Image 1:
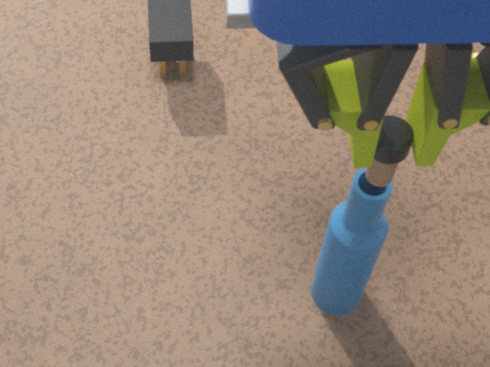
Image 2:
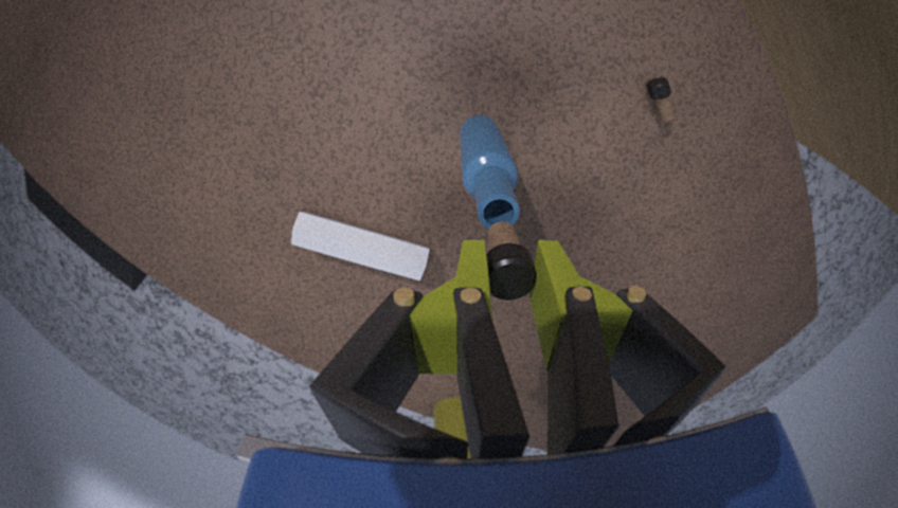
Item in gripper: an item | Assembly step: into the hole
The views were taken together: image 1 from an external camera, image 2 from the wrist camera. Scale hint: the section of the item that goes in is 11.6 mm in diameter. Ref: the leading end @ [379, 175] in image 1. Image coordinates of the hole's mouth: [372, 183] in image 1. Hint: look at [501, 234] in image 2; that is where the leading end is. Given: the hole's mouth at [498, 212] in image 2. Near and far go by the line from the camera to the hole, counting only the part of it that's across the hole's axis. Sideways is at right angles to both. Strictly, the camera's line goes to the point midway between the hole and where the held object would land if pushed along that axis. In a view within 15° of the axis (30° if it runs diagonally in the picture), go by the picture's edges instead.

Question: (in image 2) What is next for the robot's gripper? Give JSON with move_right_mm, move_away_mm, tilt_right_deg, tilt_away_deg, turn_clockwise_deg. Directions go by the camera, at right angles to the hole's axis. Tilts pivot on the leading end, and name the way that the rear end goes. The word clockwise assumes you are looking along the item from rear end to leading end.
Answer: {"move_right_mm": 0.6, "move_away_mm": -3.0, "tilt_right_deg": 1, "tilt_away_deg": 2, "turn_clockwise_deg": 0}
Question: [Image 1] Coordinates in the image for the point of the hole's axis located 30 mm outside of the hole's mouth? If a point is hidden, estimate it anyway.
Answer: [387, 139]
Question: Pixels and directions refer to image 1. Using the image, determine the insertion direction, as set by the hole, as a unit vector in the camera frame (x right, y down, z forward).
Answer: [-0.04, 0.54, 0.84]
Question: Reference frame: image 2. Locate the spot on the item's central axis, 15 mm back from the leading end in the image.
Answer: [506, 258]
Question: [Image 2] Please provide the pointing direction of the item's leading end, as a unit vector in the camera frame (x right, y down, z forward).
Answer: [0.00, -0.59, 0.81]
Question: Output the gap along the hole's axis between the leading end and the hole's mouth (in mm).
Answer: 10.3
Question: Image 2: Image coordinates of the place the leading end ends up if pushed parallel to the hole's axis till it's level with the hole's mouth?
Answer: [498, 219]
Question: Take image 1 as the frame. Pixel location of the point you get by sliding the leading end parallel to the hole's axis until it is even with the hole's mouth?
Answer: [374, 189]
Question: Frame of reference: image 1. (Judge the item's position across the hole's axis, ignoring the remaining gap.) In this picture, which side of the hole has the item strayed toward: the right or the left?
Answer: It has strayed toward the right.
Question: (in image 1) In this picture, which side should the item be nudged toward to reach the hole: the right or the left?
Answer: It should be nudged toward the left.
